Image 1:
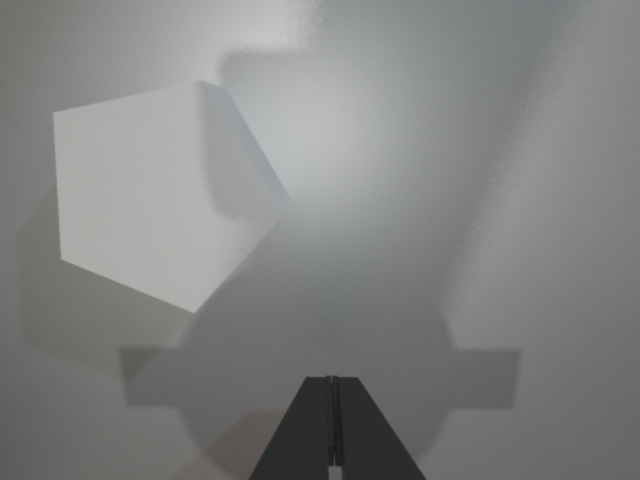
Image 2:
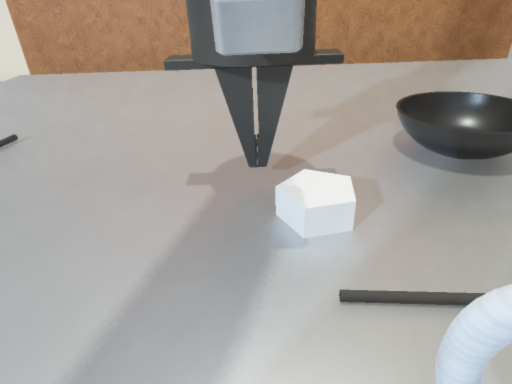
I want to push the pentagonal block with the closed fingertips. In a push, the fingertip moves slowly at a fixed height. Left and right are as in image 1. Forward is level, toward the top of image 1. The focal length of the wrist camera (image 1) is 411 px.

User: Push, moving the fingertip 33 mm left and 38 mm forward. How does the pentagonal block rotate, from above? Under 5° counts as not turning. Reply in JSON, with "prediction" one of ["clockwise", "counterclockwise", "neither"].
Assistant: {"prediction": "clockwise"}

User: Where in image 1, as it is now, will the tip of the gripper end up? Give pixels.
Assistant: [186, 240]

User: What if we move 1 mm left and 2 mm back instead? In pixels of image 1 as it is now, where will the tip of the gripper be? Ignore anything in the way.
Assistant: [328, 392]
